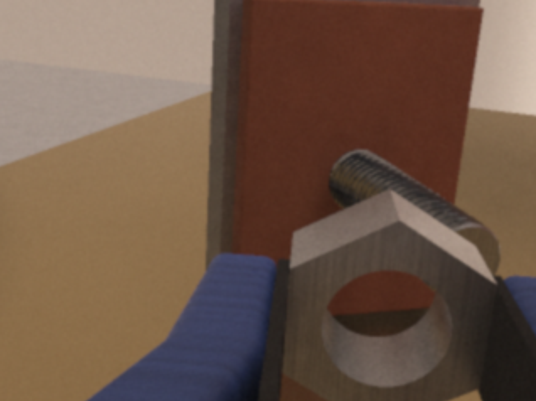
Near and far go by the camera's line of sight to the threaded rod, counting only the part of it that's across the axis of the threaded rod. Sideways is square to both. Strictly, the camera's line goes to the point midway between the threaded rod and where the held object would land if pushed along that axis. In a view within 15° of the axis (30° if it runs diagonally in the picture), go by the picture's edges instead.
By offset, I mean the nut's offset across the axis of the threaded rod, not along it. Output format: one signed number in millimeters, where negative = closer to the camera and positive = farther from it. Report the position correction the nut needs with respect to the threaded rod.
26.9
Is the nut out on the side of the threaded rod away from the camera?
No
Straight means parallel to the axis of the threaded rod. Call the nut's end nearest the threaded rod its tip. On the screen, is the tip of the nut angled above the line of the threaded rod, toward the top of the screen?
Yes
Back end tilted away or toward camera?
toward
